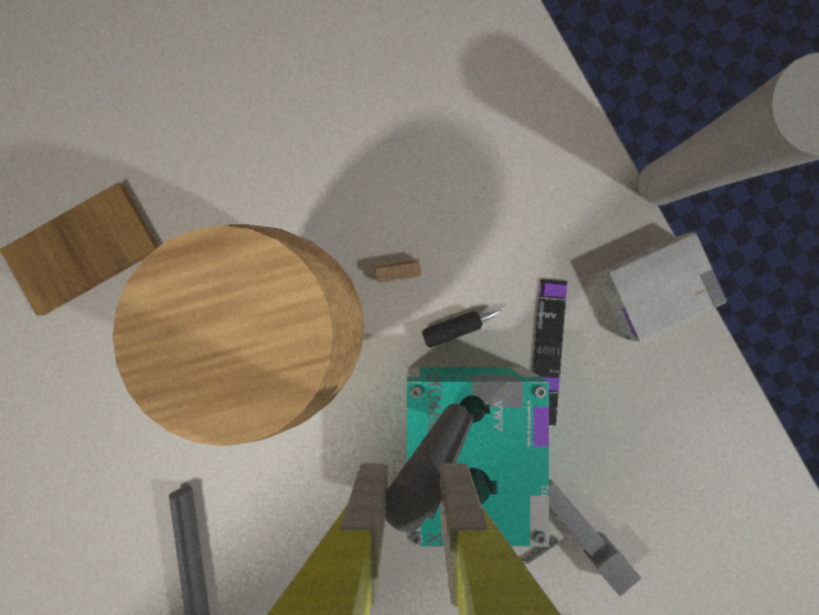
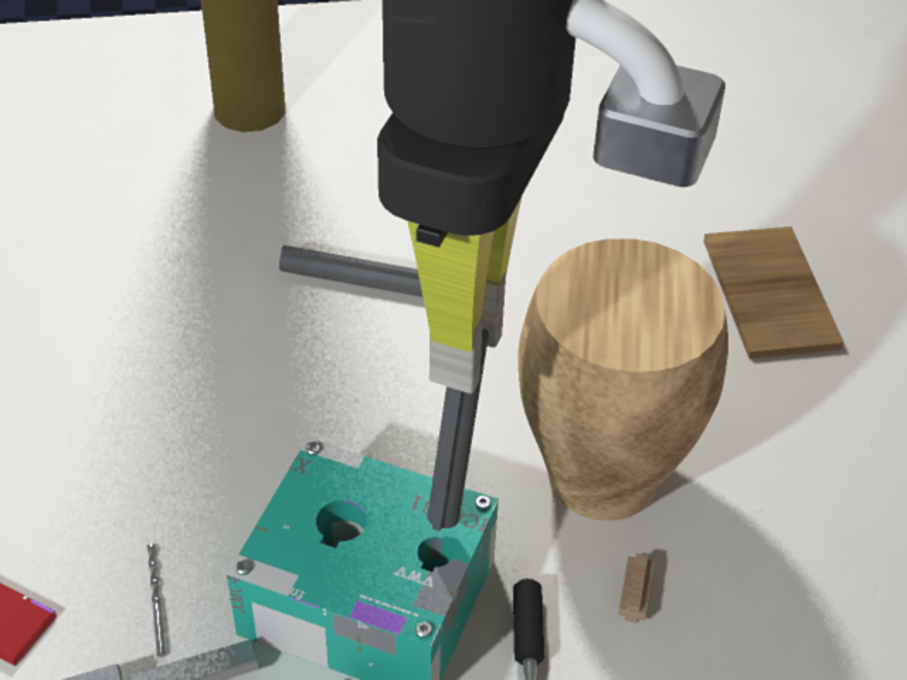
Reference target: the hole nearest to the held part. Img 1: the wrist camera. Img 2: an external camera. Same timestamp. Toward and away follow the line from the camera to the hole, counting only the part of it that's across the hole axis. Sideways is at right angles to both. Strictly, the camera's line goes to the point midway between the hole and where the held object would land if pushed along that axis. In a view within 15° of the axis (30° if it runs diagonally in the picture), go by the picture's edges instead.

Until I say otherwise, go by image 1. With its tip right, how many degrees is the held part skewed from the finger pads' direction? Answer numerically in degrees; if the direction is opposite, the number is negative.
16

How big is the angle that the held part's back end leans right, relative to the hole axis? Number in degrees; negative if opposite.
-14

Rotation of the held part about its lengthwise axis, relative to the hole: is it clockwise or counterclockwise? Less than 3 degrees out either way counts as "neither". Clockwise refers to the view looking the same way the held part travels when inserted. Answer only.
neither

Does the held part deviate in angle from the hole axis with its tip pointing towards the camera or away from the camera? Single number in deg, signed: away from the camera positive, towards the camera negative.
7

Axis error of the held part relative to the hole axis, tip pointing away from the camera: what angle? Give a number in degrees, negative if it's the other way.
7
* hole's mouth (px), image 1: (472, 409)
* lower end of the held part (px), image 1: (455, 416)
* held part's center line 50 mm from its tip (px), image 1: (435, 451)
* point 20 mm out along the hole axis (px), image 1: (478, 420)
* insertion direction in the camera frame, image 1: [0.00, 0.00, 1.00]
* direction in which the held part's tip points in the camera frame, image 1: [0.27, 0.00, 0.96]
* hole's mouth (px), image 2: (435, 552)
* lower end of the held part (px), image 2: (443, 518)
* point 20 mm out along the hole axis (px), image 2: (436, 524)
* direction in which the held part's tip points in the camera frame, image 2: [-0.12, 0.84, 0.53]
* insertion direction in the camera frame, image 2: [-0.02, 0.69, 0.73]
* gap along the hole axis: 11.1 mm
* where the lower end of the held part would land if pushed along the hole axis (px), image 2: (442, 533)
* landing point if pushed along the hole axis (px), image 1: (453, 410)
